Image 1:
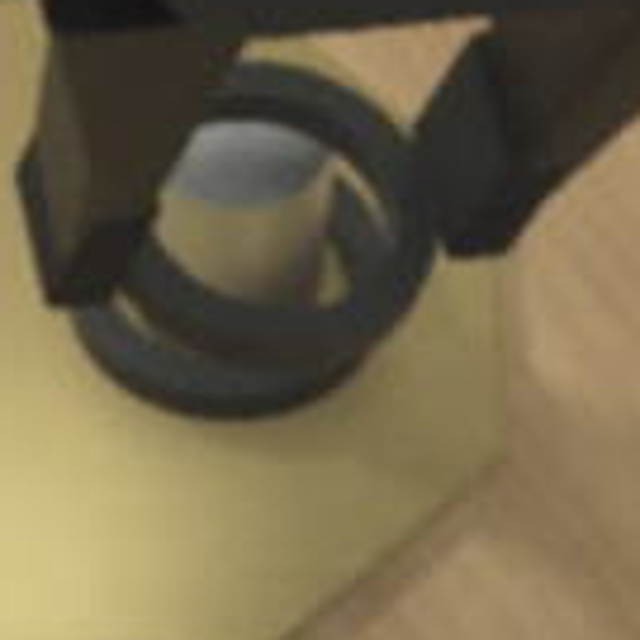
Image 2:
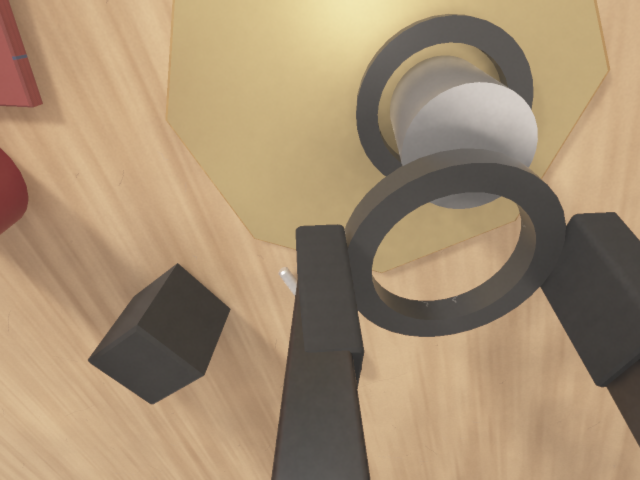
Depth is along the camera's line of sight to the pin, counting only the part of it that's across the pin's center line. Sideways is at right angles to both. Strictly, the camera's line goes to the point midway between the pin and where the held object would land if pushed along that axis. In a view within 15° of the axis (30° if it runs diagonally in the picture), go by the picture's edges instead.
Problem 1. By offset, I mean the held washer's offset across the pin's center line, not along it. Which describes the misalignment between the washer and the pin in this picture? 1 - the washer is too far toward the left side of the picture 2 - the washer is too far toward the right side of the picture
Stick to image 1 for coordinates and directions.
2

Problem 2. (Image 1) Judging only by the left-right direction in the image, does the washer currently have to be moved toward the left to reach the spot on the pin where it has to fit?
Yes

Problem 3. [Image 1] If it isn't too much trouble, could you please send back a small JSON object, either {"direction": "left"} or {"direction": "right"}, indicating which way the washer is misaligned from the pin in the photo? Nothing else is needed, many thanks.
{"direction": "right"}

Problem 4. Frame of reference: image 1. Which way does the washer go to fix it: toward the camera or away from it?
Away from the camera, 19.1 mm.

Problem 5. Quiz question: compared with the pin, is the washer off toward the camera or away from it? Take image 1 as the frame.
Toward it

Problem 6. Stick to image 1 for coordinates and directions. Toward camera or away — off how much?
19.1 mm toward the camera.

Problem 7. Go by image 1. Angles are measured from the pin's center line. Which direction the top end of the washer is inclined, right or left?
It is inclined to the right.

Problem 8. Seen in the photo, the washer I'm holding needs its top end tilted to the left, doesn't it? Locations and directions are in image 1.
Yes

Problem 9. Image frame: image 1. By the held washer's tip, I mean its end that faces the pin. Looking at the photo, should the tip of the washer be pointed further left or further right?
It should be pointed further right.
